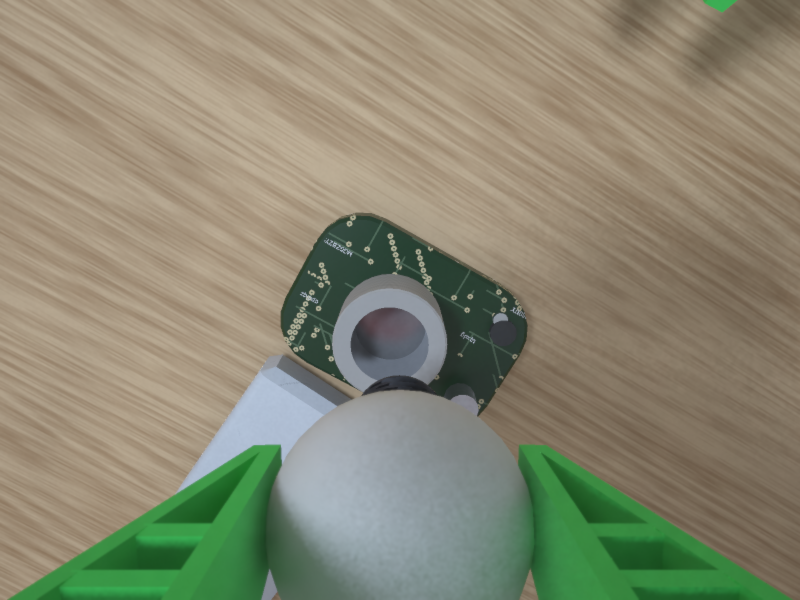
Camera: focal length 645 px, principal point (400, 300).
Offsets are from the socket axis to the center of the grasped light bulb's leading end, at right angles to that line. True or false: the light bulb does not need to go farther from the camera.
True

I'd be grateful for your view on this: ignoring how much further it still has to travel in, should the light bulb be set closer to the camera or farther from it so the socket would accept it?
closer

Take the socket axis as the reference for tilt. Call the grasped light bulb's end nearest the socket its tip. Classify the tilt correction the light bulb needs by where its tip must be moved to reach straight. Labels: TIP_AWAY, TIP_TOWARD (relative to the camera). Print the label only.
TIP_TOWARD

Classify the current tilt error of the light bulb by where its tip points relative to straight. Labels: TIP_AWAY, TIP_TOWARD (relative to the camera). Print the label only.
TIP_AWAY
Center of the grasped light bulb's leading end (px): (399, 417)
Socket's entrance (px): (389, 345)
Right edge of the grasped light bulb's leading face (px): (444, 418)
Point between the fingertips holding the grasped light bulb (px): (400, 479)
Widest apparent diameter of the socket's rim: 78 px
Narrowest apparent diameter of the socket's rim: 74 px
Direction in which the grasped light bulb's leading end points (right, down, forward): [0.00, -0.18, 0.98]
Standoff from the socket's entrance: 31 mm
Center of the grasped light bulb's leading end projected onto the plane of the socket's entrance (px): (399, 354)
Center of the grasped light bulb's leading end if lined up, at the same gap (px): (386, 406)
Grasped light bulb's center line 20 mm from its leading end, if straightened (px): (399, 486)
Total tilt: 3°
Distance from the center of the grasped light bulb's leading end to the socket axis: 3 mm
